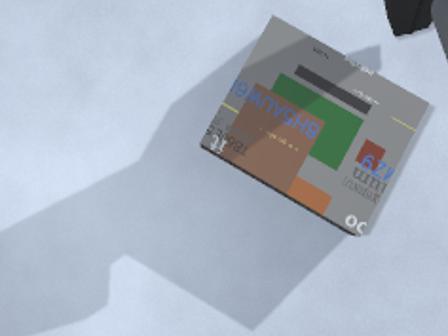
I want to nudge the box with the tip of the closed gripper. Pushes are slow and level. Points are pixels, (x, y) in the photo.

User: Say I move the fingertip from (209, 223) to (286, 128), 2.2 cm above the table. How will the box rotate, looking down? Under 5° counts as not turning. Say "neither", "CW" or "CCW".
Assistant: CW

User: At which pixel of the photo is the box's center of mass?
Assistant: (311, 126)

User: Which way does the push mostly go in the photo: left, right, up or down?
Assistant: up
